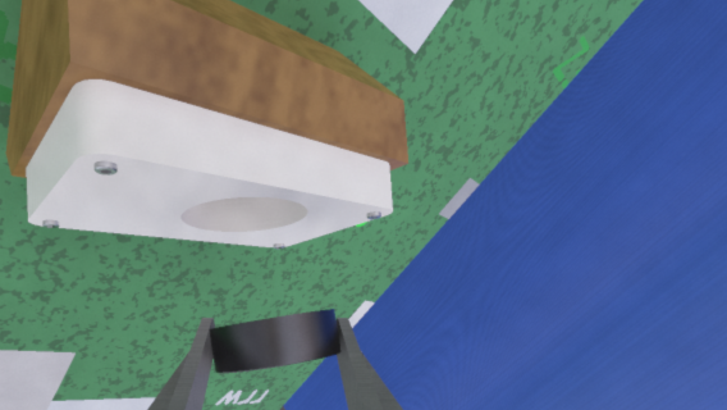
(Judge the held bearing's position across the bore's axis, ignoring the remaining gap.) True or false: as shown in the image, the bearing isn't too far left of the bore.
True

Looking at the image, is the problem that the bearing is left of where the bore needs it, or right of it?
It's right of it.

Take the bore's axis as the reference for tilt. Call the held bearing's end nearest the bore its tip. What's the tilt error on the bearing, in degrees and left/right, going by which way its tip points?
6° left

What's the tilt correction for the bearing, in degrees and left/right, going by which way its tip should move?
6° right

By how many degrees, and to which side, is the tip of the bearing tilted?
6° to the left
